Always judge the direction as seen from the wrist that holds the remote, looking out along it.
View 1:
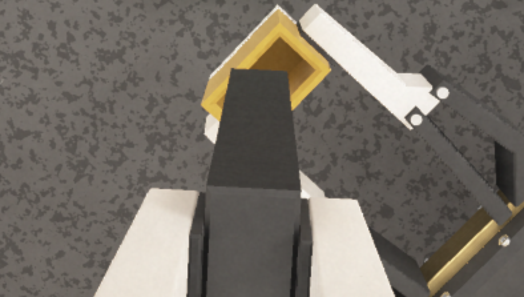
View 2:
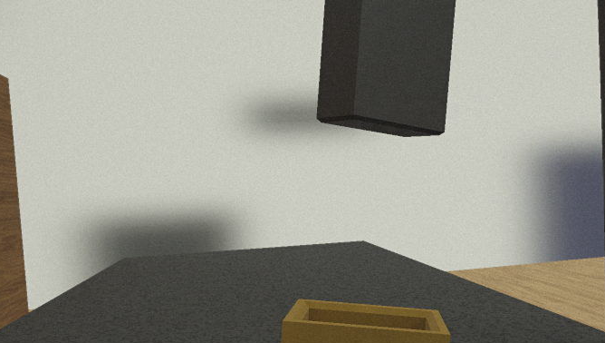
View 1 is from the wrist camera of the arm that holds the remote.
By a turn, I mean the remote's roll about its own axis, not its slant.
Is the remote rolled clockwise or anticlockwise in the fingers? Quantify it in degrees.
0 degrees
